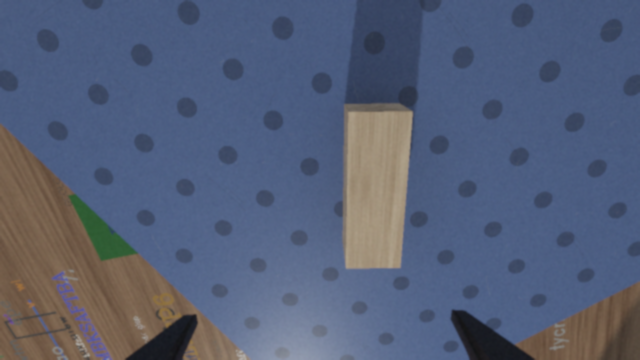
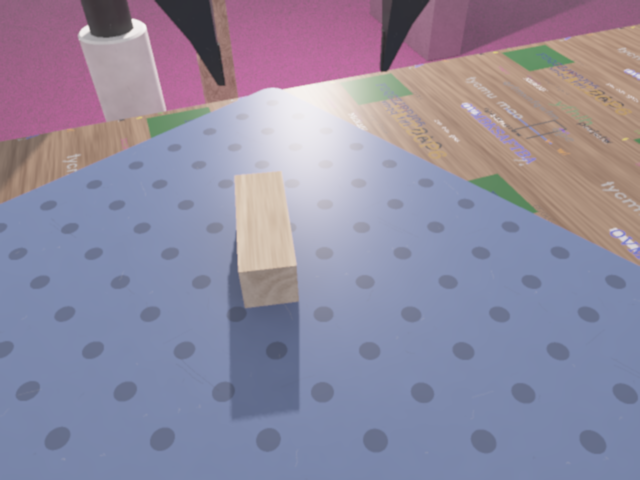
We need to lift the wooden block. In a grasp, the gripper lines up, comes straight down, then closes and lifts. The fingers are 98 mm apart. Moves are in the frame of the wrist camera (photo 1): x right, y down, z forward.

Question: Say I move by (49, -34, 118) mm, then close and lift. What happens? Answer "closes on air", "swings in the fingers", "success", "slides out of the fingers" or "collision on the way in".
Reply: success

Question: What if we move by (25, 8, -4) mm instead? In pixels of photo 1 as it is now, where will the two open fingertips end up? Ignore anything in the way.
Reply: (261, 344) and (522, 340)

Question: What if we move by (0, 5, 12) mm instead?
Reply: (207, 318) and (440, 314)

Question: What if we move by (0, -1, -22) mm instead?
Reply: (173, 342) and (476, 337)

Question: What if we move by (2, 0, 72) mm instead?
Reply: (243, 269) and (408, 267)

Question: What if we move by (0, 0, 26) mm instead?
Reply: (217, 296) and (429, 292)

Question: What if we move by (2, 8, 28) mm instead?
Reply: (222, 312) and (431, 308)

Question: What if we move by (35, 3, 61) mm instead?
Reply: (297, 280) and (471, 277)

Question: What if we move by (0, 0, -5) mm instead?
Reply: (192, 323) and (455, 319)
